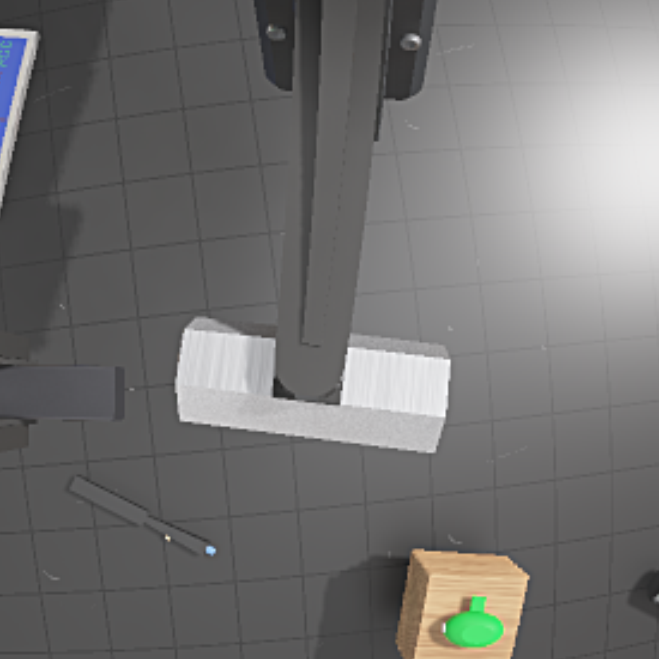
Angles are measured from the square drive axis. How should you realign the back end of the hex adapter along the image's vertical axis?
Tilt it up
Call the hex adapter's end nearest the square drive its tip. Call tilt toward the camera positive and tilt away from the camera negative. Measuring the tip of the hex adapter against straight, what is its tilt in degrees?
-6°
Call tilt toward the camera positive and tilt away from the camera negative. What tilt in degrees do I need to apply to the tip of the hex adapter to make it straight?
+6°
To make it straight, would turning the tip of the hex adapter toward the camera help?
Yes
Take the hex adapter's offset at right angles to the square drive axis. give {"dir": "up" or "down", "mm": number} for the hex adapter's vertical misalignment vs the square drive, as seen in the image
{"dir": "up", "mm": 5}
